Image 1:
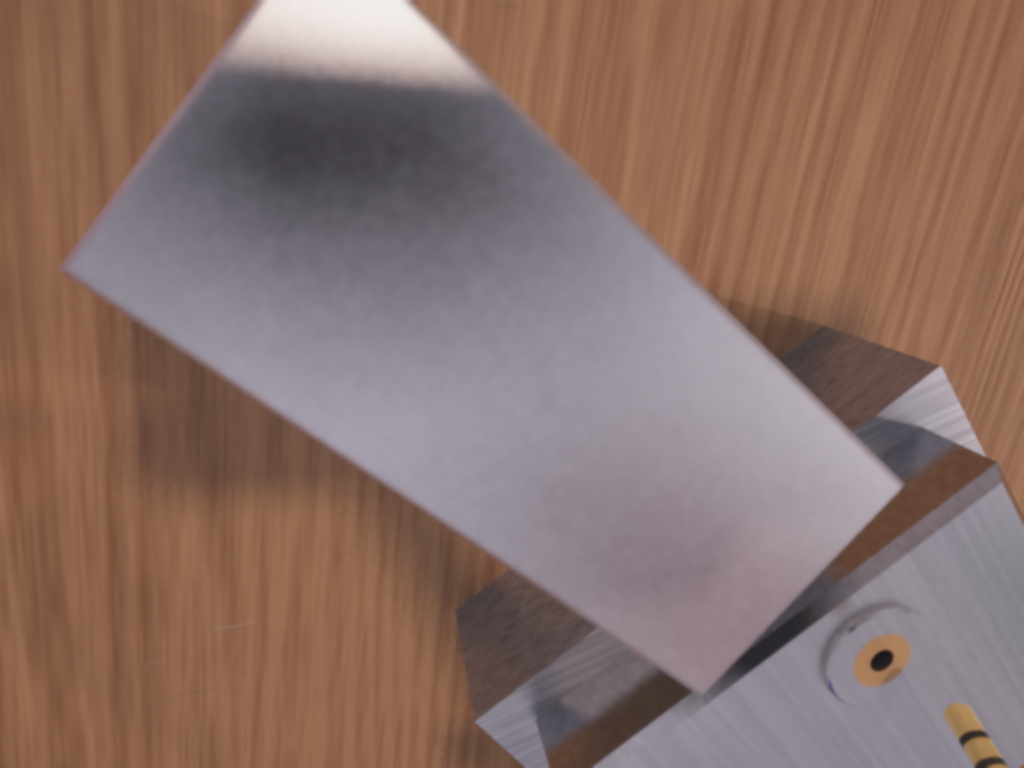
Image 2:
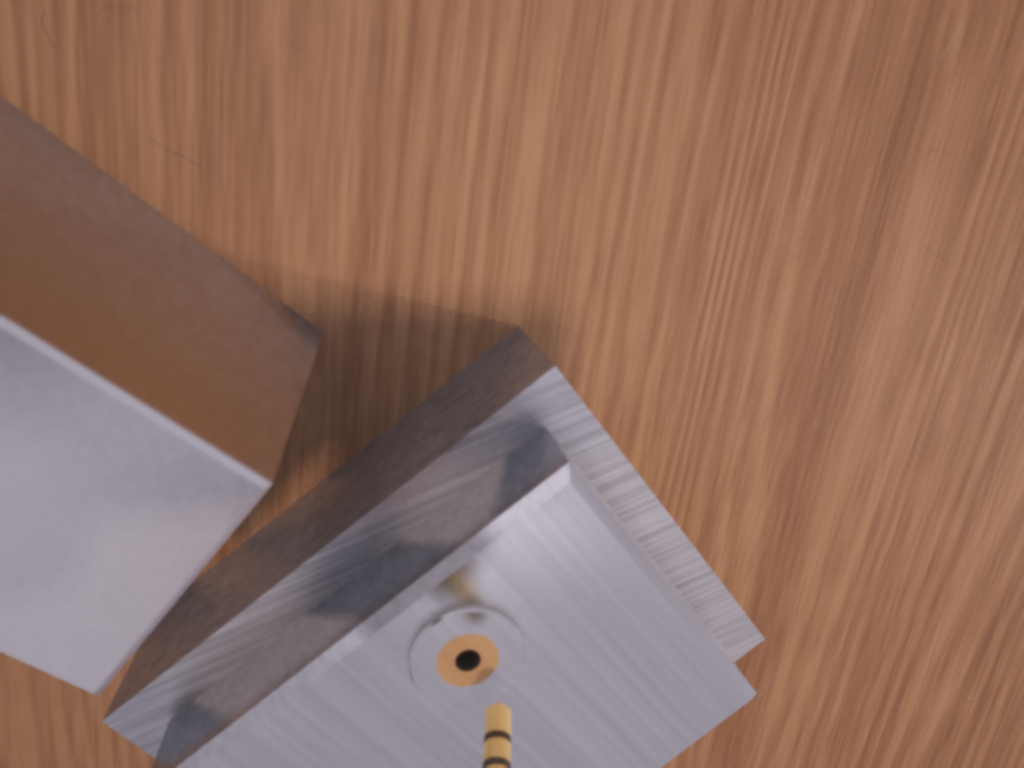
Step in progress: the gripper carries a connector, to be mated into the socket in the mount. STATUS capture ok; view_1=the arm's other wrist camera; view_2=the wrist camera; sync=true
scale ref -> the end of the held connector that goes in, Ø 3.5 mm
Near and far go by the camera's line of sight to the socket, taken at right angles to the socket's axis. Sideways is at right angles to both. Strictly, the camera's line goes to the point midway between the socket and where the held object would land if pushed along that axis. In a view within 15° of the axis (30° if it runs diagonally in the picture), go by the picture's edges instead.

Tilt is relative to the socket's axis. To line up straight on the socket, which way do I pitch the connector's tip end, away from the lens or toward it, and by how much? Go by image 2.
Away from the lens, 10.8°
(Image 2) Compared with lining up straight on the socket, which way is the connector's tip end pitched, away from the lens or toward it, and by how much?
Toward the lens, 10.8°
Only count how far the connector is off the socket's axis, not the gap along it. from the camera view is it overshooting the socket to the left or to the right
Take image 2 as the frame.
to the right
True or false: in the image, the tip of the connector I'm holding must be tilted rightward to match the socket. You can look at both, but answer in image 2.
False
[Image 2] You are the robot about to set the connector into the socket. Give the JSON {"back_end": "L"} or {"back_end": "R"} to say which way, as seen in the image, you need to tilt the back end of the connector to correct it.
{"back_end": "R"}
